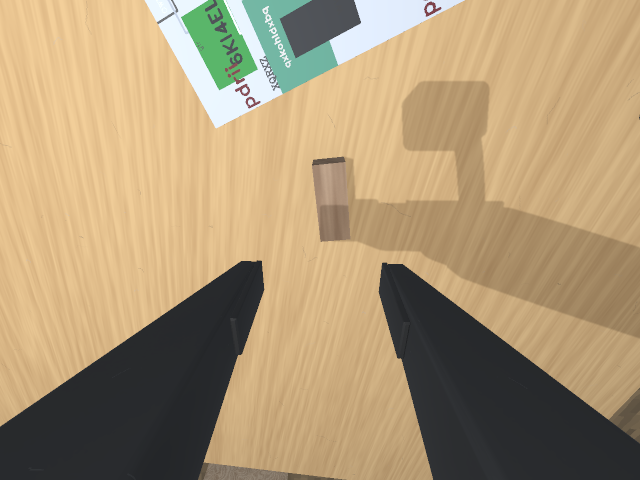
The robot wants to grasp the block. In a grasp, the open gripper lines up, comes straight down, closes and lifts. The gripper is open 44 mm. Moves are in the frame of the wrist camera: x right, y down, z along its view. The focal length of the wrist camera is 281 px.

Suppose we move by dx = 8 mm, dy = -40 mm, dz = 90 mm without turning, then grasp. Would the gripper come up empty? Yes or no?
No

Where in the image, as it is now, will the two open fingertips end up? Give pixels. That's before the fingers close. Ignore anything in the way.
(301, 201) and (364, 202)

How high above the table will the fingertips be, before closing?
16 mm

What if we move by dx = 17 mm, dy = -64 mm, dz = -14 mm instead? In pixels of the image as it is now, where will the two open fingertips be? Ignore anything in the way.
(307, 85) and (443, 86)

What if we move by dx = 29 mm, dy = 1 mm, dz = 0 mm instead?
(340, 277) and (457, 280)

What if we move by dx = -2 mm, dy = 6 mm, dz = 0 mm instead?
(257, 291) and (374, 294)

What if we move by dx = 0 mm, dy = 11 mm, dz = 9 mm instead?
(267, 300) and (375, 302)

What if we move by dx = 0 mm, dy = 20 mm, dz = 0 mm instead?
(263, 327) and (380, 330)

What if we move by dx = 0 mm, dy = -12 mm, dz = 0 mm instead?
(263, 244) and (380, 246)

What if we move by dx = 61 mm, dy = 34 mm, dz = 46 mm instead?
(393, 327) and (475, 329)

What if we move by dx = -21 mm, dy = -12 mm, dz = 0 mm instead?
(208, 244) and (324, 246)
